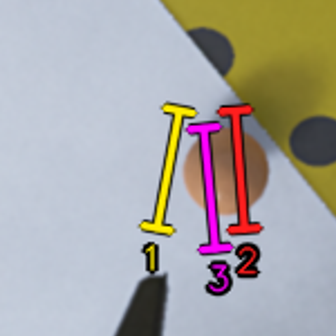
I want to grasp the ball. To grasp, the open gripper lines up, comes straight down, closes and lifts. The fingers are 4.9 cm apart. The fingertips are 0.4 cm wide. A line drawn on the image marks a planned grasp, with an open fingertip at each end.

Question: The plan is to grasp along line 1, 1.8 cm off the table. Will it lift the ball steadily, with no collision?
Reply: No.
